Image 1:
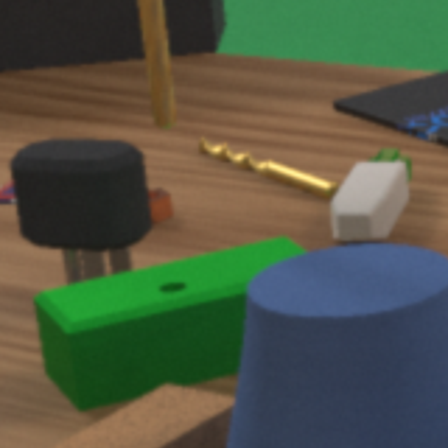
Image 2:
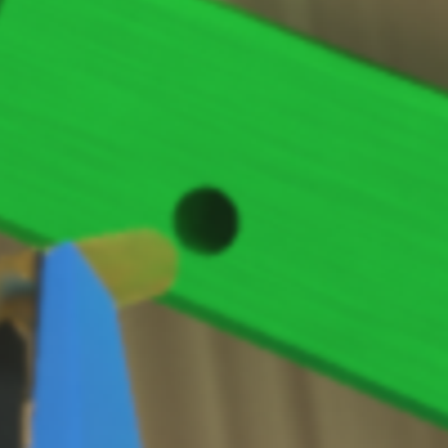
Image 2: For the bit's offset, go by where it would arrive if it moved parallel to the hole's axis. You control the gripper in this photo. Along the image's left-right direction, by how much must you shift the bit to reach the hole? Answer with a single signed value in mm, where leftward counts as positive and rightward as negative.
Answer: +3 mm
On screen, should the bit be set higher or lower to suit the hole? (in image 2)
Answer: higher
